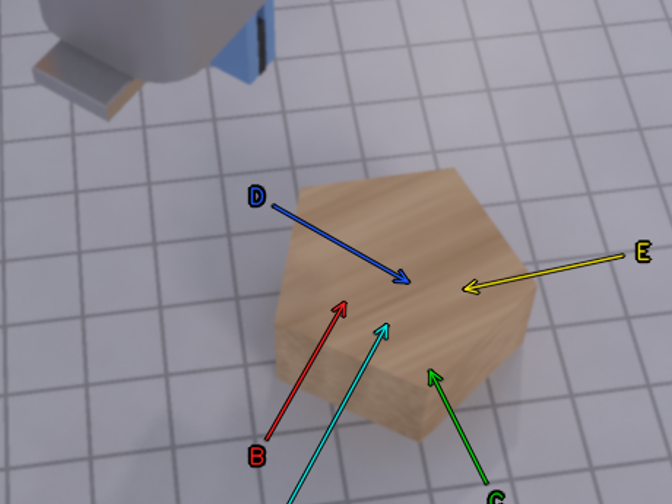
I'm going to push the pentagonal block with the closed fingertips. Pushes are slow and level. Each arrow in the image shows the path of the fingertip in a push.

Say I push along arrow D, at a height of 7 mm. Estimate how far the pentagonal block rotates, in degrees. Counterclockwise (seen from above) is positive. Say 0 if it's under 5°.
-17
